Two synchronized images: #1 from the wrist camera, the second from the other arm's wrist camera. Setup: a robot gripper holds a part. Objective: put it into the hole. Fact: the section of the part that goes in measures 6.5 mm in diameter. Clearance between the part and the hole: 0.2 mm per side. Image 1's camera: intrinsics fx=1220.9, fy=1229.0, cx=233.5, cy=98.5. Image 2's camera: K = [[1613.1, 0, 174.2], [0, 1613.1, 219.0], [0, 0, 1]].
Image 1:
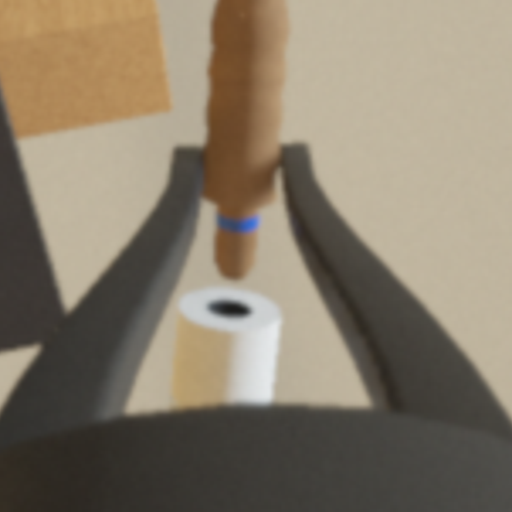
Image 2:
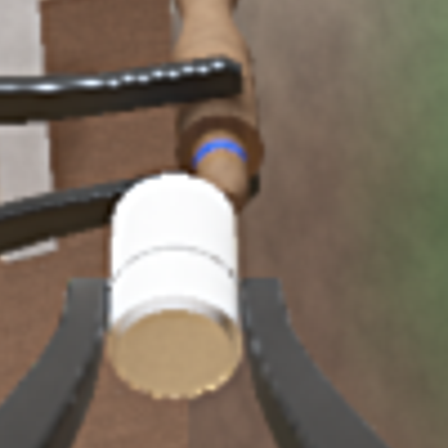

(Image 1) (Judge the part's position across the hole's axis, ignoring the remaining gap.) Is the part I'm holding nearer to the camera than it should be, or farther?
It's farther than it should be.
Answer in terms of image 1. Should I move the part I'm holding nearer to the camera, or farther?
I should move it nearer.
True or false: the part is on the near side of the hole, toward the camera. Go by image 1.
False
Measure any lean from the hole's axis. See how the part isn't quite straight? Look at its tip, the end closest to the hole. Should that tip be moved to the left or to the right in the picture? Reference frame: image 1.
Left
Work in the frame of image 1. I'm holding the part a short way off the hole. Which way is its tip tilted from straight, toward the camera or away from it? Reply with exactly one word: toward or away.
away
